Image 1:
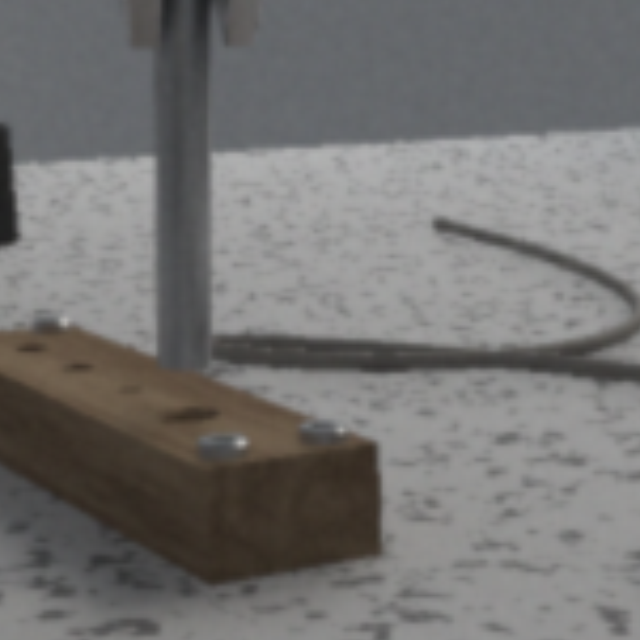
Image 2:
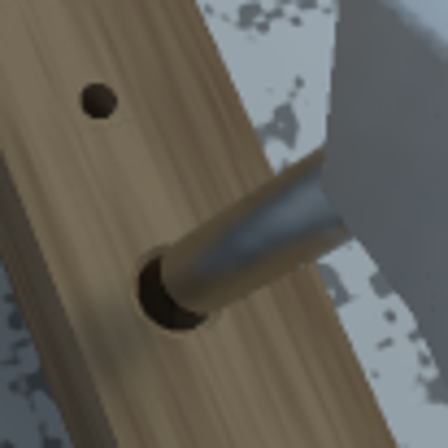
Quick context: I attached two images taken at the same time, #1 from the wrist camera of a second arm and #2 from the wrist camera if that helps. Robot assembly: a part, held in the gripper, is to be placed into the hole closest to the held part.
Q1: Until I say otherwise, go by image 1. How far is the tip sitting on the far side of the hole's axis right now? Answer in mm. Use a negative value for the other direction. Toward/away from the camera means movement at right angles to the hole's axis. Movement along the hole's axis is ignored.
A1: 0
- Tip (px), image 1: [183, 365]
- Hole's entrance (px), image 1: [186, 414]
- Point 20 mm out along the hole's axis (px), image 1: [177, 272]
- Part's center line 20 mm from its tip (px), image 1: [182, 221]
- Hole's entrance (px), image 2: [178, 290]
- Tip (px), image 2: [199, 274]
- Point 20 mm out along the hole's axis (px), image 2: [243, 243]
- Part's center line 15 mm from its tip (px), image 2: [261, 237]
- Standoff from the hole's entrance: 7 mm
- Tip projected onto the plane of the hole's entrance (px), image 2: [178, 289]
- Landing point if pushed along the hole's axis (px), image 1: [187, 414]

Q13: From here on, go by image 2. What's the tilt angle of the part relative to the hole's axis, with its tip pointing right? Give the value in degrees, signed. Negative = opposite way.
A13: -3.6

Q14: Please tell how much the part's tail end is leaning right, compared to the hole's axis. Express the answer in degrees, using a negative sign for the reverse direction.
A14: 3.6
